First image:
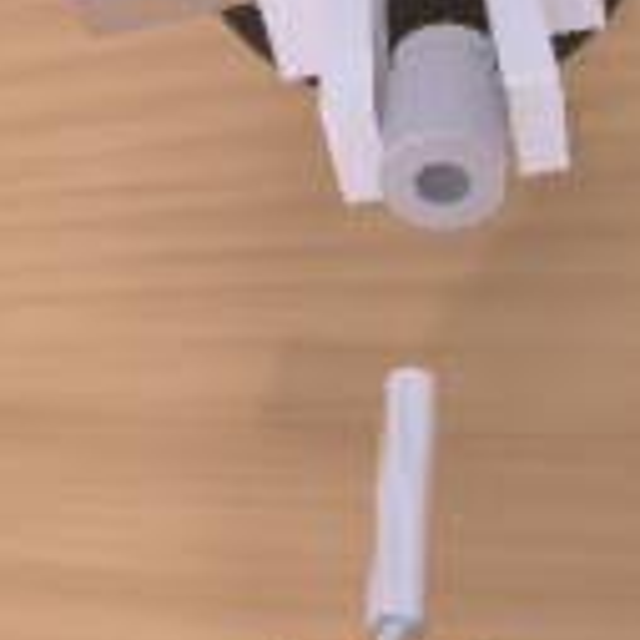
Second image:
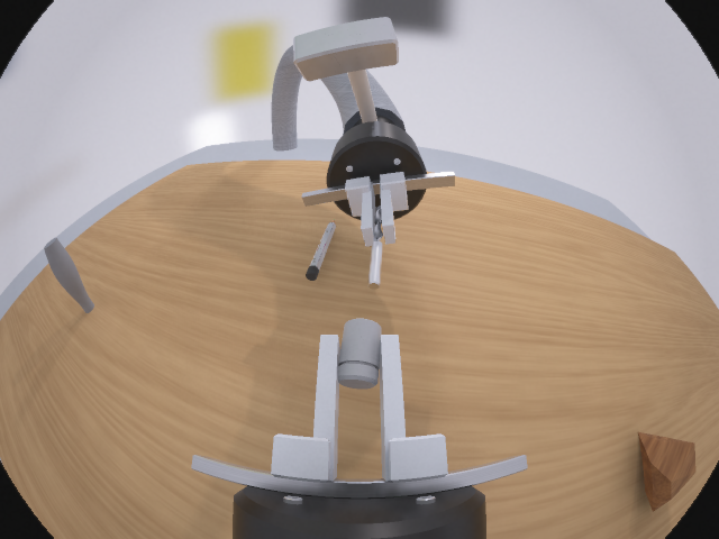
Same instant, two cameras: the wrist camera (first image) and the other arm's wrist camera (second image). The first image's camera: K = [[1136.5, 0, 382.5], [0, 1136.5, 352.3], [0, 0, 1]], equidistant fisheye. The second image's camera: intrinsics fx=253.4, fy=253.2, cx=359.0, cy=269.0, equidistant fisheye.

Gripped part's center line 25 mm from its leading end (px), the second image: (376, 249)
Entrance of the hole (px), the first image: (441, 184)
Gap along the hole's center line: 25.4 mm
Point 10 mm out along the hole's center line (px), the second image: (365, 306)
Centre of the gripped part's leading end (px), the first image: (413, 382)
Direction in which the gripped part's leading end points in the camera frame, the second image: [-0.10, 0.75, -0.66]
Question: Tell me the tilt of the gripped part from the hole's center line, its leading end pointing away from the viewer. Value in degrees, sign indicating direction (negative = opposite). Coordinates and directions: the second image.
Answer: 0
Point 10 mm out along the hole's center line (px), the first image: (439, 243)
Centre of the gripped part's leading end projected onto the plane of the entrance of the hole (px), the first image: (423, 217)
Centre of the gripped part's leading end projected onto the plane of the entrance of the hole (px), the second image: (369, 333)
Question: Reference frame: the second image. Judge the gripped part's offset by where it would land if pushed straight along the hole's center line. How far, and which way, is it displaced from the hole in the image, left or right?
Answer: 3.1 mm right
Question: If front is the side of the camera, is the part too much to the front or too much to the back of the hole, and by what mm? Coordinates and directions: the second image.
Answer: Too much to the back, 4.9 mm.
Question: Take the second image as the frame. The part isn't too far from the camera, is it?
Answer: Yes, it is.
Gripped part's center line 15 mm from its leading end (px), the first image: (404, 502)
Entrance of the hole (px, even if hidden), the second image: (362, 327)
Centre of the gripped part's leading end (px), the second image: (373, 286)
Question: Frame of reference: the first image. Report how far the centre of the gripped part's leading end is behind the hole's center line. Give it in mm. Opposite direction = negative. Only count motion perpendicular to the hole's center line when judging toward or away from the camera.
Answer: 5.5
